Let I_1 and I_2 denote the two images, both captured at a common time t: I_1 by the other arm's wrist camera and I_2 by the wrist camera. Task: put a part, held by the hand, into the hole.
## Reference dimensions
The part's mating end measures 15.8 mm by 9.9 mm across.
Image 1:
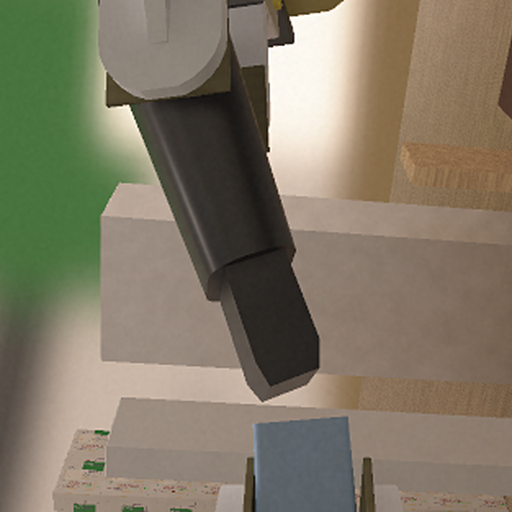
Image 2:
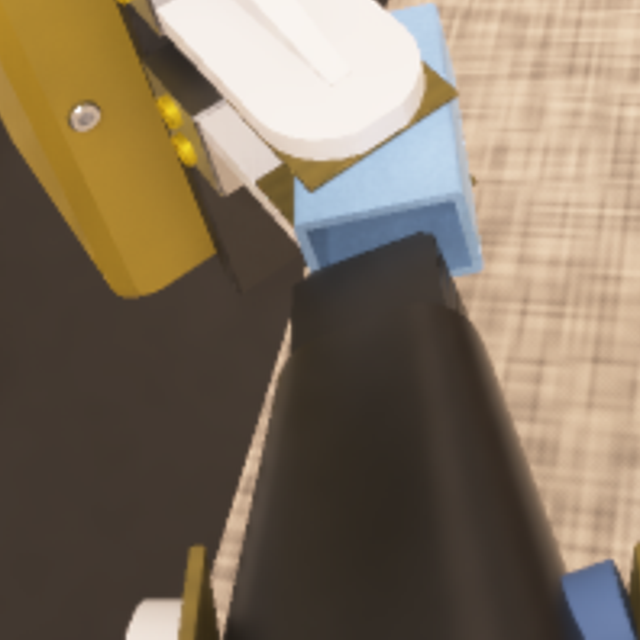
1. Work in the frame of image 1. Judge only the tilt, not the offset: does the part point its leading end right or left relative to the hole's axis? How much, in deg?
17° right

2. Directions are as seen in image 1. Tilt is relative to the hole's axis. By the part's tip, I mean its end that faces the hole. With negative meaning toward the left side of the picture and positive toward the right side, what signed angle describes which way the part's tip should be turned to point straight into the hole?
-17°

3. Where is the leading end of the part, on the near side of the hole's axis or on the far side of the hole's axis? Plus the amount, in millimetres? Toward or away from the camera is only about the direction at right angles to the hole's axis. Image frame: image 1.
1.4 mm to the near side

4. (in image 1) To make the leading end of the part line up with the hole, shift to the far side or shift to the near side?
far side

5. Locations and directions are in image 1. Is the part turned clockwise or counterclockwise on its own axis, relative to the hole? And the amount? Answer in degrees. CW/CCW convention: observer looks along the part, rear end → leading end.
7° counterclockwise

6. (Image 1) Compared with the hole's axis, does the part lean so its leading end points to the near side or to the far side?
near side

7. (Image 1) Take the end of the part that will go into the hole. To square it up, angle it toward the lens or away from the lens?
Away from the lens

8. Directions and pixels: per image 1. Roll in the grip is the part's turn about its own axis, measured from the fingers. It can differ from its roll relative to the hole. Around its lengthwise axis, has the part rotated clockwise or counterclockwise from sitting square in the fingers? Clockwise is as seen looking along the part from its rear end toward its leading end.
counterclockwise
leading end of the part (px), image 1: (289, 385)
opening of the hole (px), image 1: (298, 422)
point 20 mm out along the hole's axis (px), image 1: (290, 288)
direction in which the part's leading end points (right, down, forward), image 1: [0.36, 0.82, -0.45]
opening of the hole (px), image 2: (390, 248)
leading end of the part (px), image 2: (379, 280)
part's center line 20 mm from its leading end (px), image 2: (387, 397)
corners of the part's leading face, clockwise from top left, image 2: (312, 271), (419, 231), (444, 290), (339, 329)
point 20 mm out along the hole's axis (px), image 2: (402, 403)
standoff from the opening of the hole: 5.2 mm
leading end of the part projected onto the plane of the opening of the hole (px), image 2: (376, 244)
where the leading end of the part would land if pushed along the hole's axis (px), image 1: (291, 423)

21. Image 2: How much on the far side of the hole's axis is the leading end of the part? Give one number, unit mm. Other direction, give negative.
-0.8

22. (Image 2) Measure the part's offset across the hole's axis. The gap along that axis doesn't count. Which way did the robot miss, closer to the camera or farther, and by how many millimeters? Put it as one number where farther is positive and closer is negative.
-0.8 mm
